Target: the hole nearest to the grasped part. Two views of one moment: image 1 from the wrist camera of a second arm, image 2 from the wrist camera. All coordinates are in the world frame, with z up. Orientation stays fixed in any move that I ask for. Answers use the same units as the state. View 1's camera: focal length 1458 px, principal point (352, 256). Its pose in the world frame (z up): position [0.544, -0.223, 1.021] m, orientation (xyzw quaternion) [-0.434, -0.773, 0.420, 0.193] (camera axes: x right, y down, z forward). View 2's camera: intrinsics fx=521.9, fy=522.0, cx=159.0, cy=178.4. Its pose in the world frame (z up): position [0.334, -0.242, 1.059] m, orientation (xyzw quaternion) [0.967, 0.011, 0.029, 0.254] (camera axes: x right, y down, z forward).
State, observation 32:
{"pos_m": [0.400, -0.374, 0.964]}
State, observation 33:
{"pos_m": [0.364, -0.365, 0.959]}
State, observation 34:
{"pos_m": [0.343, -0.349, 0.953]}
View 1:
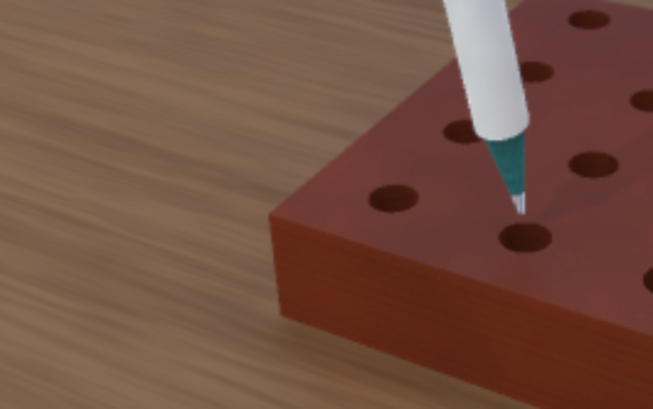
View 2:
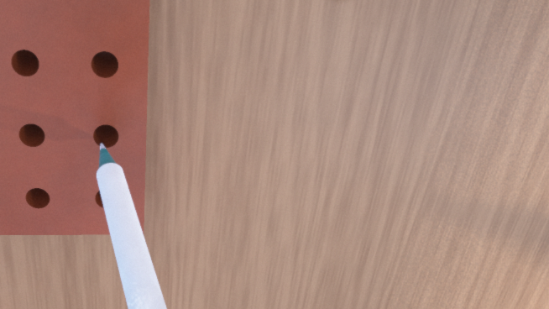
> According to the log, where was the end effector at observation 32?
[0.400, -0.374, 0.964]

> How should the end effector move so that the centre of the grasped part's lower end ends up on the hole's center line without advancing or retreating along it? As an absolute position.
[0.345, -0.347, 0.953]
